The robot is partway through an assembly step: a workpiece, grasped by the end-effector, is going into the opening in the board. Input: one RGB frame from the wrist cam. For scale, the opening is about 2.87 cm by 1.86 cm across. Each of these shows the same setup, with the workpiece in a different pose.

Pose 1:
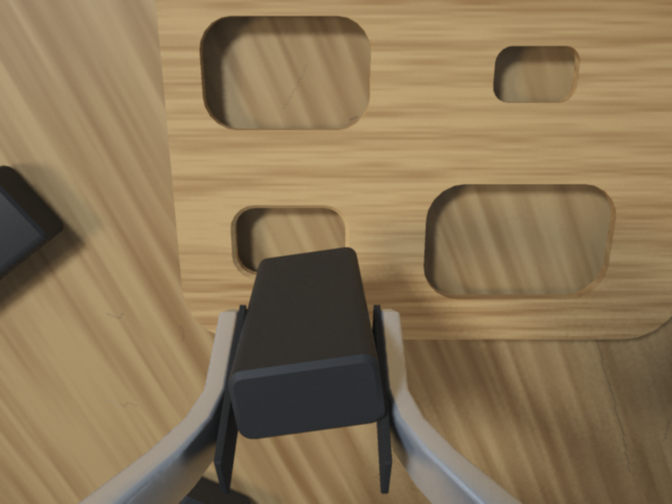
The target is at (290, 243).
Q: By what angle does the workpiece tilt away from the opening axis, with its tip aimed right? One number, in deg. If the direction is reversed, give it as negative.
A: -2
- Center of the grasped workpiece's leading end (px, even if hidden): (310, 275)
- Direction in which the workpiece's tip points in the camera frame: [-0.03, -0.33, 0.94]
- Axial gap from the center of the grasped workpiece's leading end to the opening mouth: 23.8 mm

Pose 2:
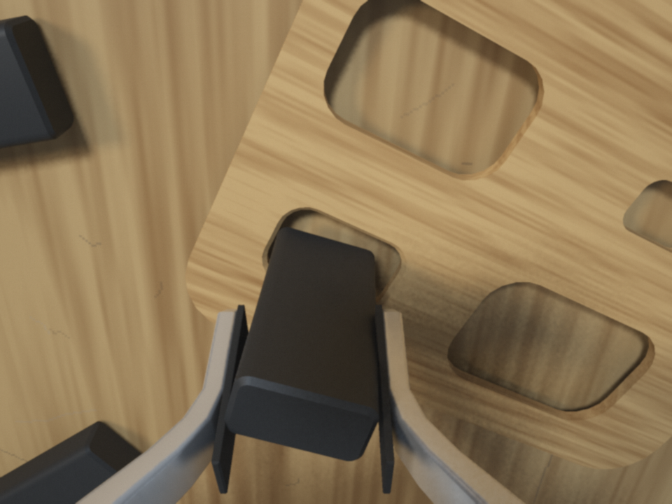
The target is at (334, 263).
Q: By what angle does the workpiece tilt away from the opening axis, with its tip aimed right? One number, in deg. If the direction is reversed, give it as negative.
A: +3
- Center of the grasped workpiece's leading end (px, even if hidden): (322, 259)
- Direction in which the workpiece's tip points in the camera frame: [0.04, -0.48, 0.88]
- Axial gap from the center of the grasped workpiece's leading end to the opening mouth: 0.7 mm

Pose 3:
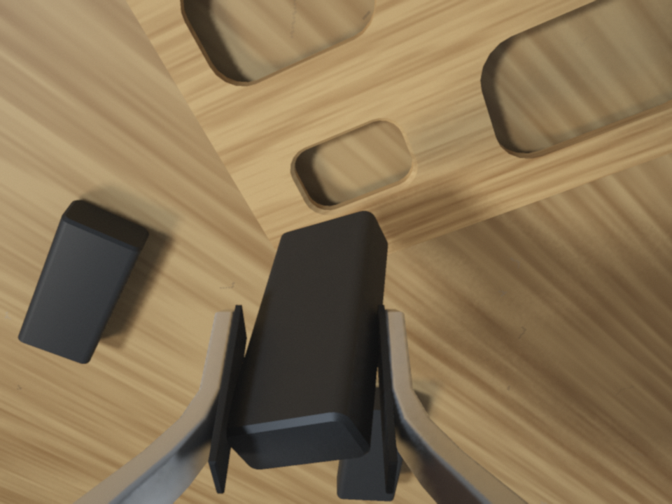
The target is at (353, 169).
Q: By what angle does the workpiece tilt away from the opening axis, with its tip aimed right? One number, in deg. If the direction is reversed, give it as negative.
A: +8
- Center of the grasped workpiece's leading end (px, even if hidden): (334, 239)
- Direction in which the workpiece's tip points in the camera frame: [0.12, -0.65, 0.75]
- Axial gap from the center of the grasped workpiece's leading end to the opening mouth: 28.5 mm

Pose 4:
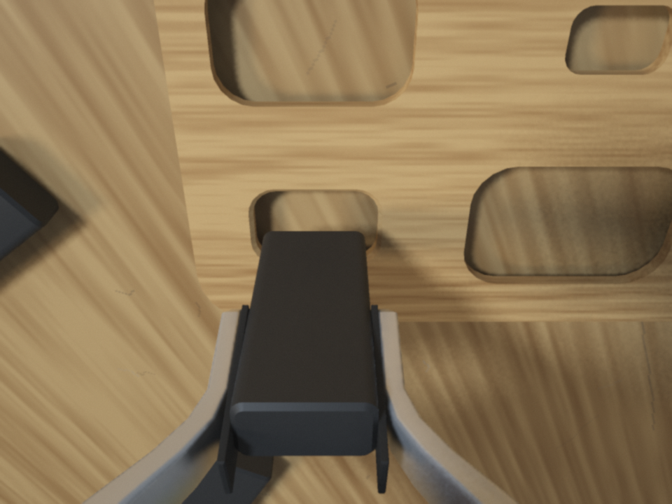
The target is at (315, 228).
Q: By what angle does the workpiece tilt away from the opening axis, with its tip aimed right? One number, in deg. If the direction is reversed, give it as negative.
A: 0
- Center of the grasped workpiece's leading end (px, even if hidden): (314, 251)
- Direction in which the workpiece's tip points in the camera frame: [0.00, -0.55, 0.84]
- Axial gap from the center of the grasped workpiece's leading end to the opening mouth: 9.7 mm

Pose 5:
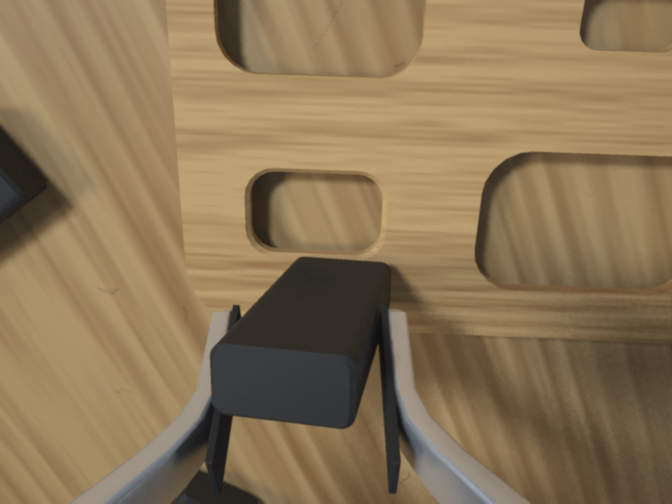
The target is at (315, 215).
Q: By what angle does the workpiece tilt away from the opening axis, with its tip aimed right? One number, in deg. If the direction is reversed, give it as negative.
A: +10
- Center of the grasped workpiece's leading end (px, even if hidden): (342, 283)
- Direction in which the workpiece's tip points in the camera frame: [0.19, -0.26, 0.95]
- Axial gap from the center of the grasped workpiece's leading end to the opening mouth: 2.2 mm

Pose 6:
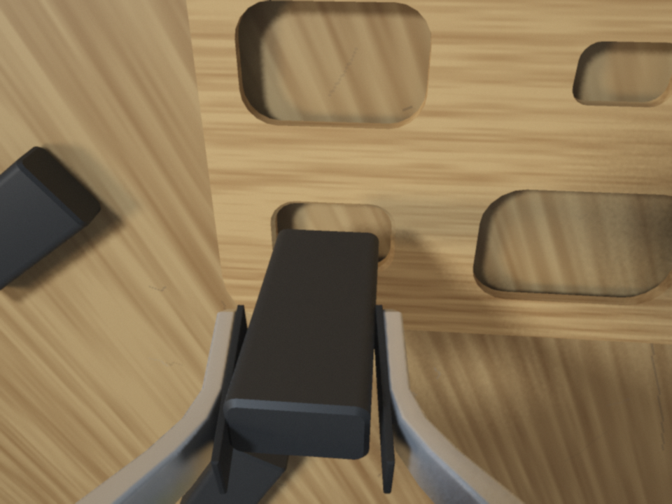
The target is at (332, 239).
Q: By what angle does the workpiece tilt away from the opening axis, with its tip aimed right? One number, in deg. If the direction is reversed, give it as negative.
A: 0
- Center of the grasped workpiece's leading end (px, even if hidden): (328, 251)
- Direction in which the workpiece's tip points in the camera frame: [0.09, -0.55, 0.83]
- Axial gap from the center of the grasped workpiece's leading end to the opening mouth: 16.3 mm

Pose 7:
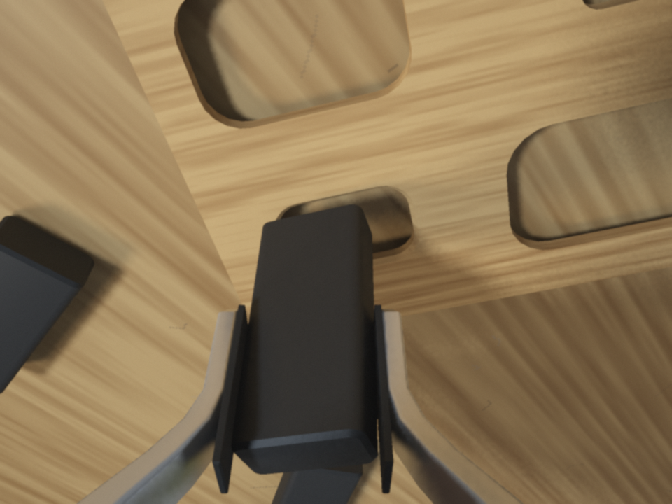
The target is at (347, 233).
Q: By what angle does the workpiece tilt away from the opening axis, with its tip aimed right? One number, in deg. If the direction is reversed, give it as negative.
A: +2
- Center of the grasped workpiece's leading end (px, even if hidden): (317, 229)
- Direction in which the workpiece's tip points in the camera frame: [0.02, -0.74, 0.67]
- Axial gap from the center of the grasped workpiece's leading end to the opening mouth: 3.4 mm

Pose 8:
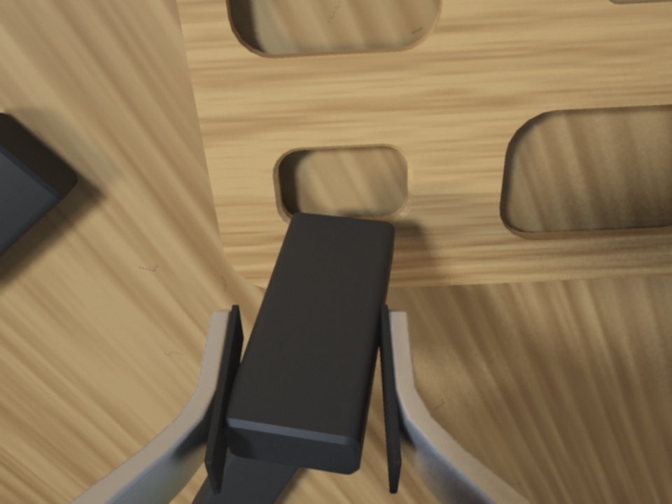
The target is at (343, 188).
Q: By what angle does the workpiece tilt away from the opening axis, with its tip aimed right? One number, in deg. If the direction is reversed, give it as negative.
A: +11
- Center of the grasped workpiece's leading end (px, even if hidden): (343, 234)
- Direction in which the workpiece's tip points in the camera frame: [0.18, -0.70, 0.70]
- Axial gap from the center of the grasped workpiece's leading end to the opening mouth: 10.4 mm
